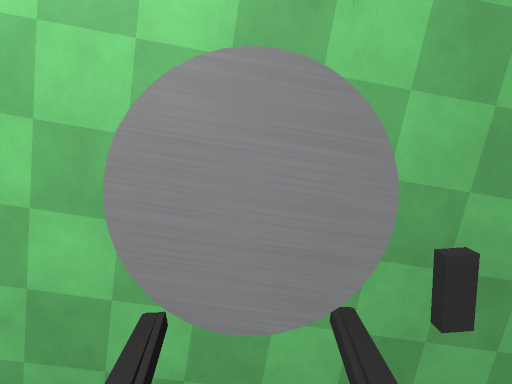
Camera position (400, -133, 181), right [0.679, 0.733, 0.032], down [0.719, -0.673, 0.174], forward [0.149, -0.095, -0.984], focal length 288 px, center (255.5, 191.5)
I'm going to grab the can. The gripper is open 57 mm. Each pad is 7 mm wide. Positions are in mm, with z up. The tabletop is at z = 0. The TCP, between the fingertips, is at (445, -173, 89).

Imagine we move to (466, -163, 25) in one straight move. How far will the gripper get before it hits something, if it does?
All the way

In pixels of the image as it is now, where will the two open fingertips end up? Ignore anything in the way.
(236, 262) and (335, 260)
